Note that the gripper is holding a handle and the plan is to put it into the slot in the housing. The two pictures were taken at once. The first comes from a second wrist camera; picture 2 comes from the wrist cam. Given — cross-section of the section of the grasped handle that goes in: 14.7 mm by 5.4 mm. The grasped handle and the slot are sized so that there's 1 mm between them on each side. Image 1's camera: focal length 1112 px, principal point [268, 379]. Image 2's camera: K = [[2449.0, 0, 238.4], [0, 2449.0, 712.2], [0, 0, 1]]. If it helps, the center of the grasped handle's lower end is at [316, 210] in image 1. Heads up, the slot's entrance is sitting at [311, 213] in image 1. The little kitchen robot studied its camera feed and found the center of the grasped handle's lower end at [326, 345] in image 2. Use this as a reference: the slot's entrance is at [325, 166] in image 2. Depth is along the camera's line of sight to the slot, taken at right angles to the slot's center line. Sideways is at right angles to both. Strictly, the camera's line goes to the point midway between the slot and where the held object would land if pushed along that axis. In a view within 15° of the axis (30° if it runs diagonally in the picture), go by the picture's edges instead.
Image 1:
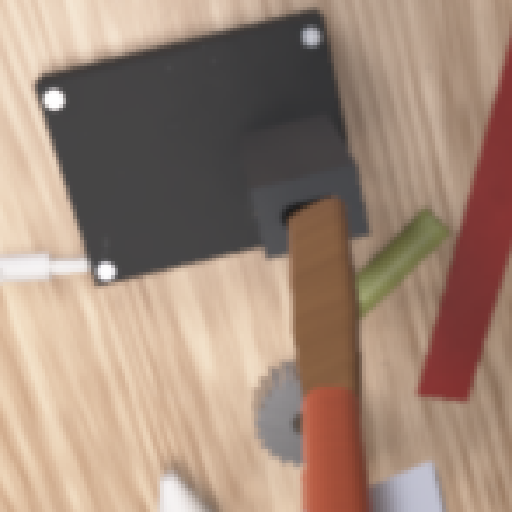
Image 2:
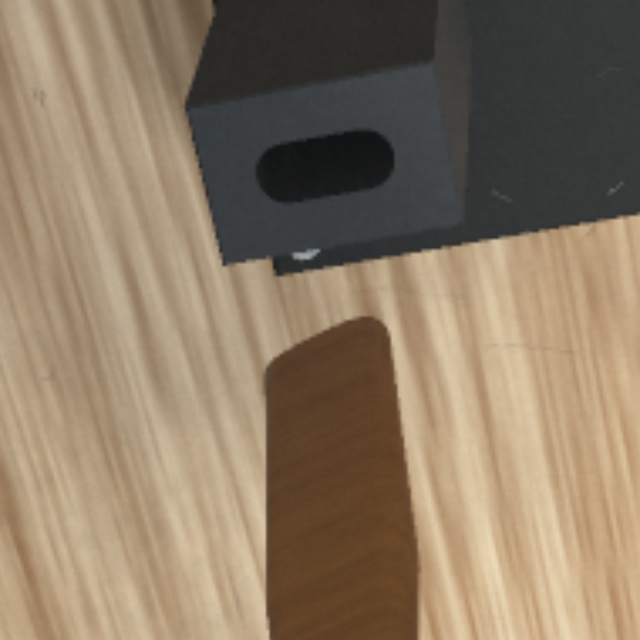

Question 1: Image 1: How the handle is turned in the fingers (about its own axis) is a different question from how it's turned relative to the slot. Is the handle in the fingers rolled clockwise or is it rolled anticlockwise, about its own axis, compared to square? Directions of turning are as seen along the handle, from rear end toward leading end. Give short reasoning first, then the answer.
Across its leading end, its midline runs from [300, 217] to [332, 202]
Square in the fingers, that would run from [298, 210] to [334, 210]
So it's rolled about 27° anticlockwise
Final answer: Anticlockwise
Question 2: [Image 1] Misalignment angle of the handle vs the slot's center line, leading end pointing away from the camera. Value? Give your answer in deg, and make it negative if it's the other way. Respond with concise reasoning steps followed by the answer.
Leading end at [316, 210]
50 mm back along its center line: [323, 296]
If it were straight, that would be at [345, 279]
The difference has a component of 8.8 px further from the camera
At about 4.56 px/mm, that's 8.8 / 4.56 = 1.9 mm
Its rear end leans asin(1.9 / 50) = 2° that way, so its leading end points nearer to the camera
Final answer: -2
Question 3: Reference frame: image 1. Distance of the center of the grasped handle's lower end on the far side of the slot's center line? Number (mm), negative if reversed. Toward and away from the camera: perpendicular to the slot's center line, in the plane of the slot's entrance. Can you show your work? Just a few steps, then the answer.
Image 1: leading end at [316, 210], slot at [311, 213]
Image 2: leading end at [326, 345], slot at [325, 166]
Let g be the gap along the axis, d the offset away from image 1's camera, and s the offset to the right in image 1
s ≈ 1.5 mm
In image 1 it looks -0.2 mm out along the axis: 0.3 g + 0.95 d - 0.01 s = -0.2
In image 2 it looks 19.0 mm out along the axis: 0.36 g - 0.8 d + 0.48 s = 19.0
Solving: g = 29.6 mm, d = -9.5 mm
Final answer: -9.5
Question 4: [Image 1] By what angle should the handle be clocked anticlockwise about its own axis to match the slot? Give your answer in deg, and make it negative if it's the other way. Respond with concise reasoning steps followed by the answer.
Across its leading end, its midline runs from [300, 217] to [332, 202]
Matched to the slot, that would run from [298, 213] to [333, 206]
So it's rolled about 15° anticlockwise
Final answer: -15
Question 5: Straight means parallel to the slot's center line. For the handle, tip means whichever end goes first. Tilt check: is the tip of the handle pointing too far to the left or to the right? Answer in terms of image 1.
right
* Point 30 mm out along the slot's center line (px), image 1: [324, 247]
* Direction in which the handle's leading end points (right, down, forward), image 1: [0.01, -0.49, 0.87]
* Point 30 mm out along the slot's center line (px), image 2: [307, 267]
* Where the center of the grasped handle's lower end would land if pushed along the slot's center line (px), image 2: [342, 241]
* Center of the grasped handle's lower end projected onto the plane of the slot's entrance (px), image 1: [303, 179]
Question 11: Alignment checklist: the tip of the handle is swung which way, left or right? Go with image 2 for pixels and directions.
left
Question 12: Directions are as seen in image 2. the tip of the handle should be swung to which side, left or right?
right
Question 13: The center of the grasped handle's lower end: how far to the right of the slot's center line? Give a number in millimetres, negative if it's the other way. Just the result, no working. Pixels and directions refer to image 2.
3.4
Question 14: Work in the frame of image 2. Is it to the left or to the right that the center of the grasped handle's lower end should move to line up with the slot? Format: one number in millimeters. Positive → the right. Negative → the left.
-3.4
